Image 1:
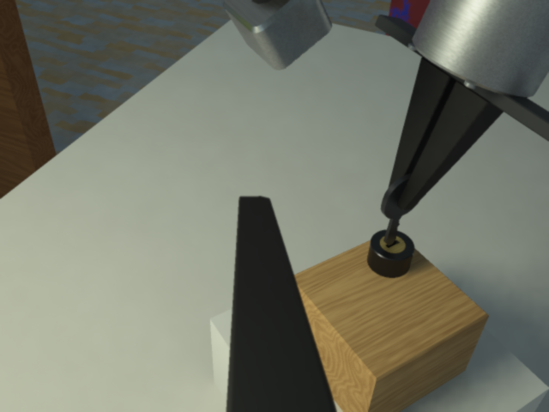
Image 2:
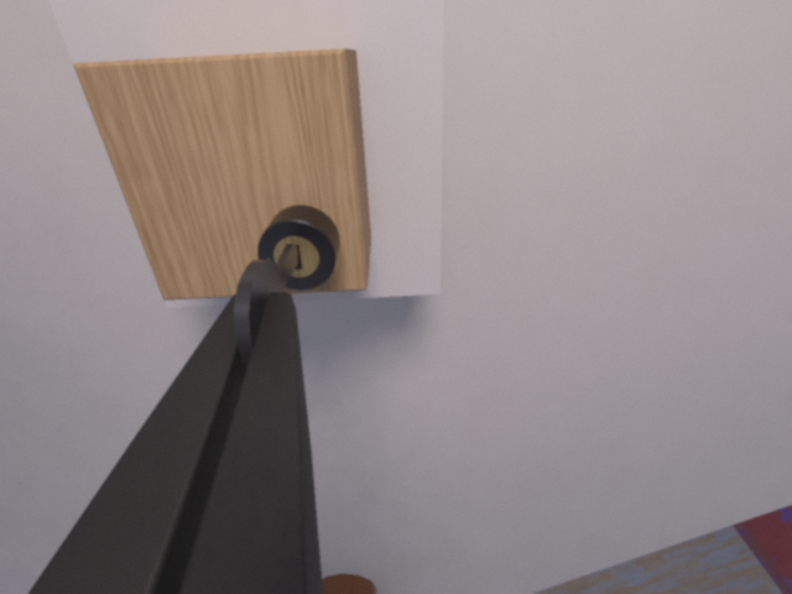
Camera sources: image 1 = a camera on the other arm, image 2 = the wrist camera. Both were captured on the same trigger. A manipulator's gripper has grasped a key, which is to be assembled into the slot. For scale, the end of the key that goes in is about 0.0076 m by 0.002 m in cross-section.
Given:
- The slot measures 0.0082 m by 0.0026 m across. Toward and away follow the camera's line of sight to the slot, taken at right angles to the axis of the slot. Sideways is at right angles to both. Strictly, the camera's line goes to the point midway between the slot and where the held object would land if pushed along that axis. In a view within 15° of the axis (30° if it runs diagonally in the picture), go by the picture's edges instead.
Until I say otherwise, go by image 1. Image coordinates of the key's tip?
[388, 243]
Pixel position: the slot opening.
[392, 244]
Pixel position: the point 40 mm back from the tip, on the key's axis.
[406, 185]
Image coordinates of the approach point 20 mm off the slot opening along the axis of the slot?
[399, 216]
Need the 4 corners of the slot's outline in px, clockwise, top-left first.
[385, 245], [396, 239], [400, 242], [388, 248]
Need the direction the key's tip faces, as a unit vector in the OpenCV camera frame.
[-0.09, 0.75, 0.65]
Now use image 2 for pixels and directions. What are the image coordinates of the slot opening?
[296, 257]
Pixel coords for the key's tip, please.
[294, 250]
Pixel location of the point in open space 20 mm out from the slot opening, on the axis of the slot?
[282, 289]
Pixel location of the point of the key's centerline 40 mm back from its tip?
[255, 335]
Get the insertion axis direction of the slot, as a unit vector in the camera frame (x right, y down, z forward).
[-0.02, -0.51, 0.86]
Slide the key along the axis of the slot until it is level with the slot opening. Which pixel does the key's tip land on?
[295, 248]
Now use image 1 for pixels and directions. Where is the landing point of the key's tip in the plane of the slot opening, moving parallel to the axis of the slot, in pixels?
[388, 245]
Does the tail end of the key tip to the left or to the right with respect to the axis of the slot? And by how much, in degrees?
right, 3°
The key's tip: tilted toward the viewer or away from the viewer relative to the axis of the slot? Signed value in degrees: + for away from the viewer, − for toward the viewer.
-1
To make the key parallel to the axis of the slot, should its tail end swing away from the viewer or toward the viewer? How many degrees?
toward, 1°
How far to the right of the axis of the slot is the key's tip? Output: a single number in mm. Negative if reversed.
-2
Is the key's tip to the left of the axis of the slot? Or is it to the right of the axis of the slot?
left
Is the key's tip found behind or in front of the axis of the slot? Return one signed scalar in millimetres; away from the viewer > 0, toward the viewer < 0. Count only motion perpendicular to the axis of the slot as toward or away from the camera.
-2
